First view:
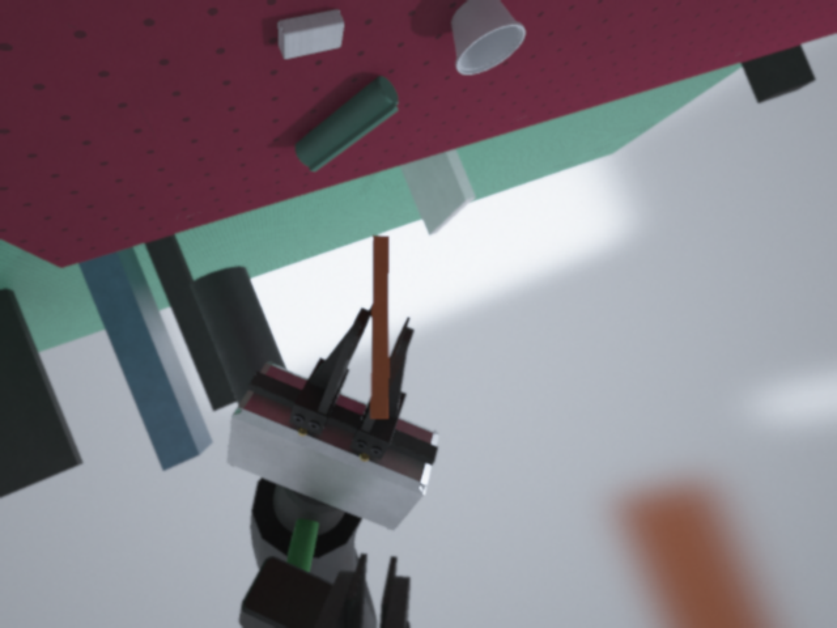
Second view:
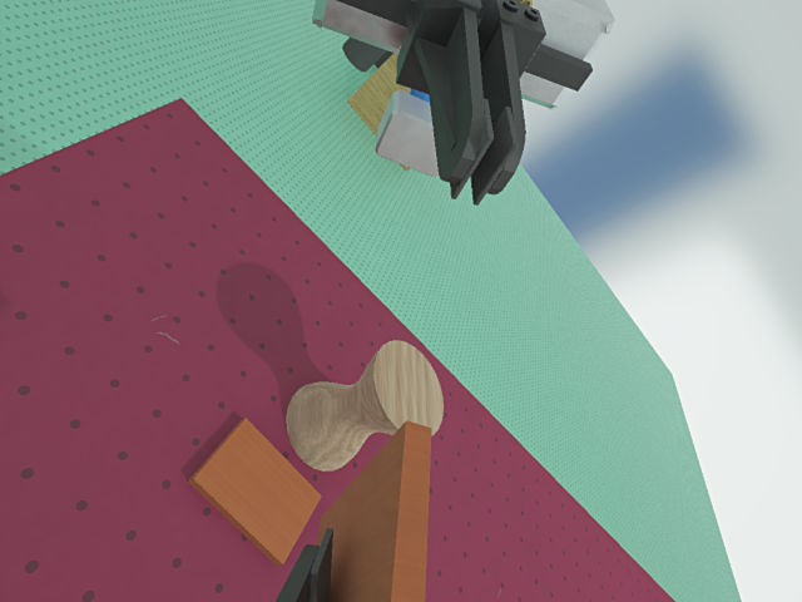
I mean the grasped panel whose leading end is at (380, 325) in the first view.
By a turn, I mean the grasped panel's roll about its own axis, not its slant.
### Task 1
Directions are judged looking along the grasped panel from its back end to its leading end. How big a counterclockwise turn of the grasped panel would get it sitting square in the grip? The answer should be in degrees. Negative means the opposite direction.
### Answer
+23
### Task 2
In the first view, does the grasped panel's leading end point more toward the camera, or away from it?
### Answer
Toward
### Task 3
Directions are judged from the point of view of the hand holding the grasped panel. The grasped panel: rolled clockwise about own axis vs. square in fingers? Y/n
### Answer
Yes
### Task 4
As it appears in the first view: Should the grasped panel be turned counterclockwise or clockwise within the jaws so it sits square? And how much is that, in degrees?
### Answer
23° clockwise
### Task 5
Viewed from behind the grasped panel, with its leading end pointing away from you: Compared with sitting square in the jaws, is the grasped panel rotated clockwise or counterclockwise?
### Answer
Clockwise
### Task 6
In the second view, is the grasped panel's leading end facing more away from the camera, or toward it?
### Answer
Away
